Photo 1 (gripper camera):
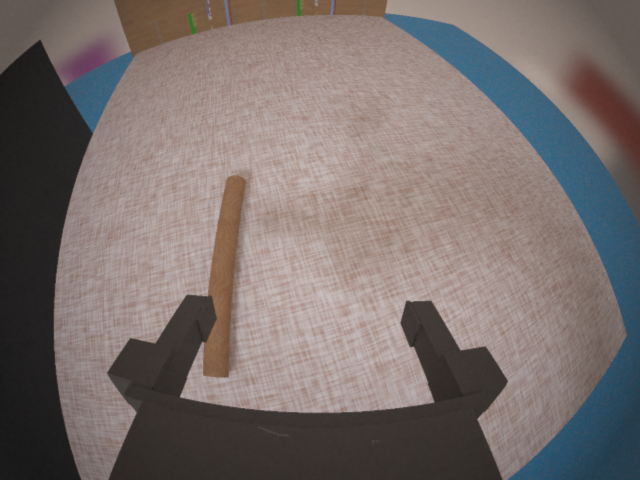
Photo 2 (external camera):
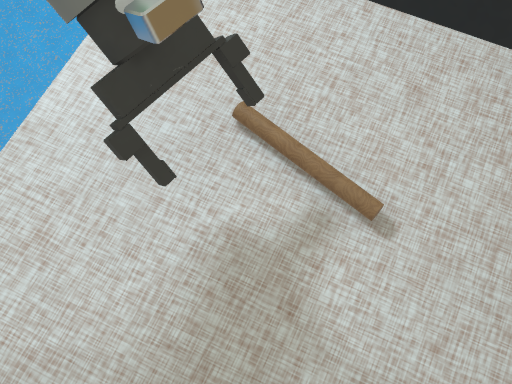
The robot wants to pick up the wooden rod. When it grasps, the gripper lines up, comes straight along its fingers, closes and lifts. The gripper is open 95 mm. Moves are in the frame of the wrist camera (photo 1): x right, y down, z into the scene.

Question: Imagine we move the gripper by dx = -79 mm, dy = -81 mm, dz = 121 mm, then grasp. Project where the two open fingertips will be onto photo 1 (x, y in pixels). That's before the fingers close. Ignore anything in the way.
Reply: (191, 193) and (281, 193)

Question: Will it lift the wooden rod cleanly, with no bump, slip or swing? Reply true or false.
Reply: true
